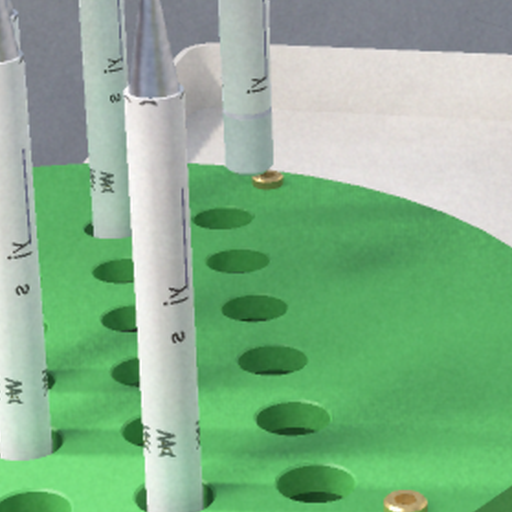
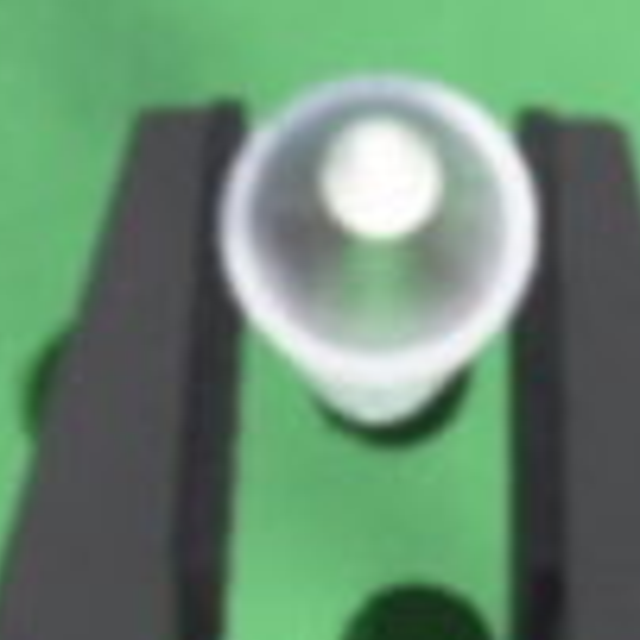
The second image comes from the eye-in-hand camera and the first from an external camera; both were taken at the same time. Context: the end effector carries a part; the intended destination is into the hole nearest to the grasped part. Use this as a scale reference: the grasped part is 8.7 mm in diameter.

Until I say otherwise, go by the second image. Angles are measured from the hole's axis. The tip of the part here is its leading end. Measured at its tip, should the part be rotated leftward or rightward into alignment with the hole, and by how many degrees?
Rightward, 5°
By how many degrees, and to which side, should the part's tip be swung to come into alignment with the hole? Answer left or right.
5 degrees, right
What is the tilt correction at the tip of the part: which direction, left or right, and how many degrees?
Right, 5°
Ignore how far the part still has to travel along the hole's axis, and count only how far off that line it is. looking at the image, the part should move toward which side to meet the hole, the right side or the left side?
the left side
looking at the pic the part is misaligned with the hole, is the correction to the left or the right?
to the left
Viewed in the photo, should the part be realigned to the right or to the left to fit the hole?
Left
